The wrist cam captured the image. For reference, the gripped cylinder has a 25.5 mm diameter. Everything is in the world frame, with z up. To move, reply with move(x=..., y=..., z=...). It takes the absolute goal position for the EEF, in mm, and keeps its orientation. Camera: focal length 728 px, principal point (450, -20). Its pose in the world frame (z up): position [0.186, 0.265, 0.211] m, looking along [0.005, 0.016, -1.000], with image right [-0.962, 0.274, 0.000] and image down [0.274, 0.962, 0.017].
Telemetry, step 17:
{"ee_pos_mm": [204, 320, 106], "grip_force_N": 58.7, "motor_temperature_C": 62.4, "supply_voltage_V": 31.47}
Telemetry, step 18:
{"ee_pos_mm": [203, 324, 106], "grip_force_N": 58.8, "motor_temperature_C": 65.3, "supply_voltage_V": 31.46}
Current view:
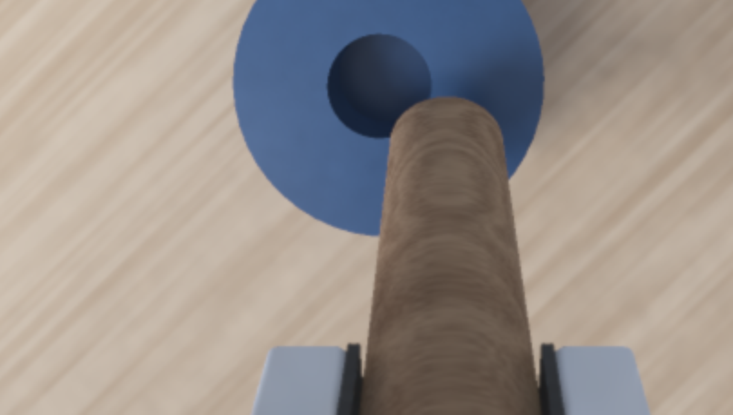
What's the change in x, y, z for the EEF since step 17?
[-1, 4, 0]

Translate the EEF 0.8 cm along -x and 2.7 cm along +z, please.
move(x=195, y=324, z=133)

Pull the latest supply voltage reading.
31.46 V
